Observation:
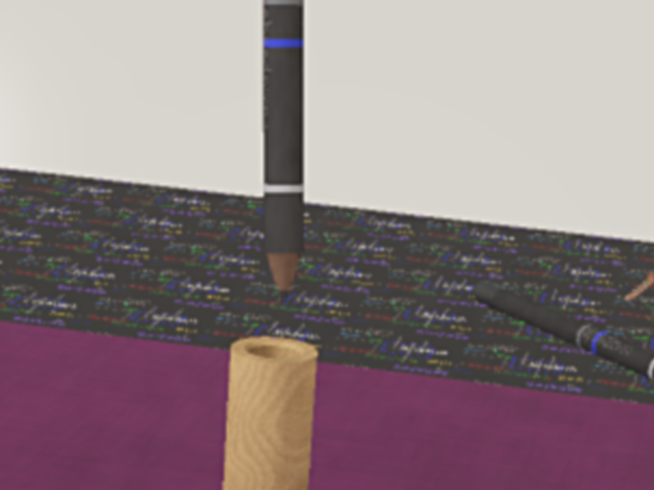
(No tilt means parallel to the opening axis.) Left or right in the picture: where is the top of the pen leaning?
Left

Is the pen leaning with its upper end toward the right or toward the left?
Its upper end is leaning toward the left.

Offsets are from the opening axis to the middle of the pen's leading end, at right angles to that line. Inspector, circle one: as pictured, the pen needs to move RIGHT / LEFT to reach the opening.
Left

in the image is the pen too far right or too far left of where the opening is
too far right

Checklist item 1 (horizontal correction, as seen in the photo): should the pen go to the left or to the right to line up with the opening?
Left

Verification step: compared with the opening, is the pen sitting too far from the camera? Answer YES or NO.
YES

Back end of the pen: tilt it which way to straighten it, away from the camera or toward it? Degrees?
Toward the camera, 9°

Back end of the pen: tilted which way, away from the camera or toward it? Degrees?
Away from the camera, 9°

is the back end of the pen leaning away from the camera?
yes
